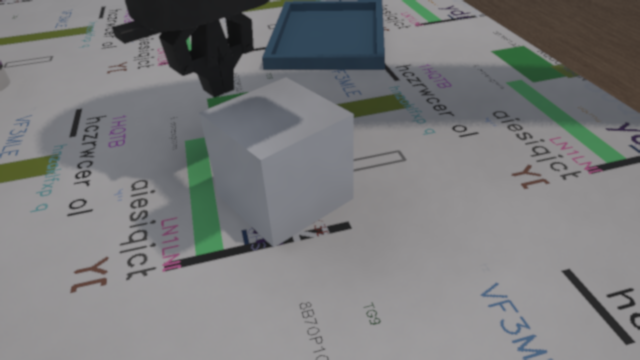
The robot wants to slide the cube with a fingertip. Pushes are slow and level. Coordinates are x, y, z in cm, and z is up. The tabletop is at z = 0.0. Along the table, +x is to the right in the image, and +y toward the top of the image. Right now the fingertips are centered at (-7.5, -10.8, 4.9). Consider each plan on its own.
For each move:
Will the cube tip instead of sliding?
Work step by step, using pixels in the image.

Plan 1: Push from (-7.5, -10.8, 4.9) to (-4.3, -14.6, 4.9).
Center of mass: (280, 158)
Path: (218, 89) to (264, 120)
The push is 4.9 cm up, and the edge of the base is 2.9 cm past the center of mass.
Tipping takes table friction over about 0.6, and most tables have less.
Answer: No

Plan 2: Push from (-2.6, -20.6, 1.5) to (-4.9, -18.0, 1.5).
Center of mass: (280, 158)
Path: (295, 241) to (256, 207)
The push is 1.5 cm up, and the edge of the base is 3.4 cm past the center of mass.
Tipping takes table friction over about 2.3, and most tables have less.
Answer: No
